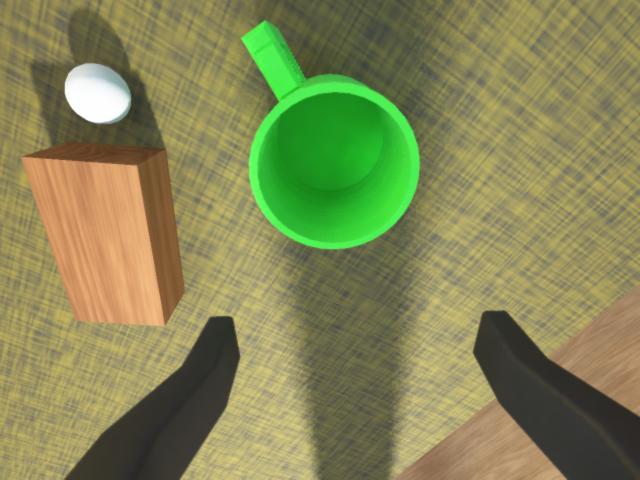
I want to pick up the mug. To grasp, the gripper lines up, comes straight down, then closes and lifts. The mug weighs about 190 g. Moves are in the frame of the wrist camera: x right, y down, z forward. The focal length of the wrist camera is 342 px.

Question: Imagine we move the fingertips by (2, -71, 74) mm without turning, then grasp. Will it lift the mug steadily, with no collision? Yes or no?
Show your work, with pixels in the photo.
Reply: Open fingertips: (273, 169) and (418, 165)
Their height above the table: 43 mm
Way in: a finger hits the mug at (257, 202).
Answer: No
